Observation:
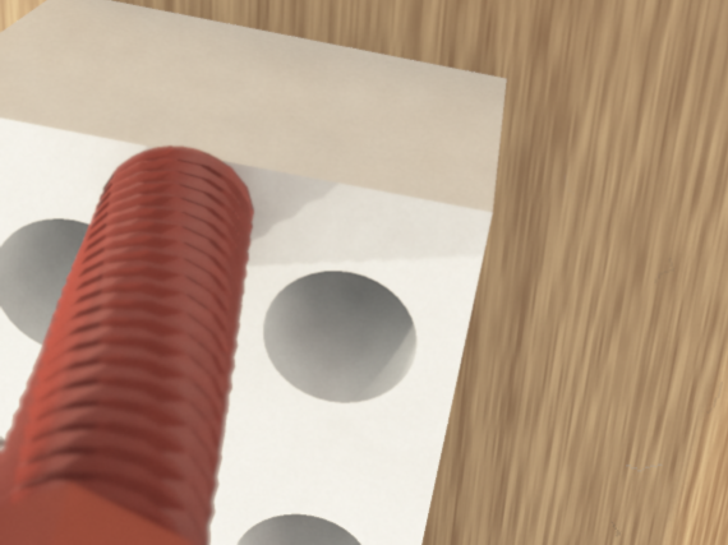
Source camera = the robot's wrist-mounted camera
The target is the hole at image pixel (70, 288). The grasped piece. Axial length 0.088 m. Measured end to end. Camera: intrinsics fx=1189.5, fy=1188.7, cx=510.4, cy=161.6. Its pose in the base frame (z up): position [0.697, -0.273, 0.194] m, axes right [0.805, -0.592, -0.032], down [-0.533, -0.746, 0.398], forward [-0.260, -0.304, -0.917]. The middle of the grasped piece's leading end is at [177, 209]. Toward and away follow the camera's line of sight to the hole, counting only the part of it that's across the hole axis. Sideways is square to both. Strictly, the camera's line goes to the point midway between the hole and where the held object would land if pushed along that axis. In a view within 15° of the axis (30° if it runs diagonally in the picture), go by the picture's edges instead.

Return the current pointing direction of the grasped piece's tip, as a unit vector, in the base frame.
[-0.09, 0.14, -0.99]
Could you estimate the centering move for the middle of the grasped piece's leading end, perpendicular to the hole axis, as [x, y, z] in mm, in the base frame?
[-21.3, -0.6, 0.0]
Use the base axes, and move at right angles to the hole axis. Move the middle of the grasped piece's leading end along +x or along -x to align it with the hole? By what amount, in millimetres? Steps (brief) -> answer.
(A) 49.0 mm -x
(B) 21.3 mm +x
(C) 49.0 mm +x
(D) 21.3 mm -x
Move right ≈ -5.5 mm, along [0.28, -0.96, 0.00]
Move farther from the camera ≈ 20.6 mm, along [-0.96, -0.28, 0.00]
x: -5.5 × 0.28 + 20.6 × -0.96 = -21.3 mm
So: D
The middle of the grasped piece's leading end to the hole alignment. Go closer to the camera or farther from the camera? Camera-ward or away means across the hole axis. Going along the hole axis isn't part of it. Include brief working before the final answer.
Tip at [177, 209], hole at [70, 288]
Gap along the axis ≈ 1.7 mm
Pushed straight in, it lands at [181, 204]
Its miss has a component of 130.7 px closer to the camera
Scale that way ≈ 6.34 px/mm
Offset = 130.7 / 6.34 = 20.6 mm
So: farther
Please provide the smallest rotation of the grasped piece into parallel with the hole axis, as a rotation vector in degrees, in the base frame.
[-8, -5, 0]
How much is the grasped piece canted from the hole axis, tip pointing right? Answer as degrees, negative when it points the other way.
-9
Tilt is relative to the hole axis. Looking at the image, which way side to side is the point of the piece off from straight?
Left
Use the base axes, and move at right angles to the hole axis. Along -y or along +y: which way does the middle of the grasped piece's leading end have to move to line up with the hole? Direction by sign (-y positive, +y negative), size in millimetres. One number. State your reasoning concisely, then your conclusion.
Move right ≈ -5.5 mm, along [0.28, -0.96, 0.00]
Move farther from the camera ≈ 20.6 mm, along [-0.96, -0.28, 0.00]
y: -5.5 × -0.96 + 20.6 × -0.28 = -0.5 mm
So: +0.5
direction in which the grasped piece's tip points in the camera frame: [-0.13, -0.45, 0.89]
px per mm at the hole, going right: 7.5
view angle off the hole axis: 36°
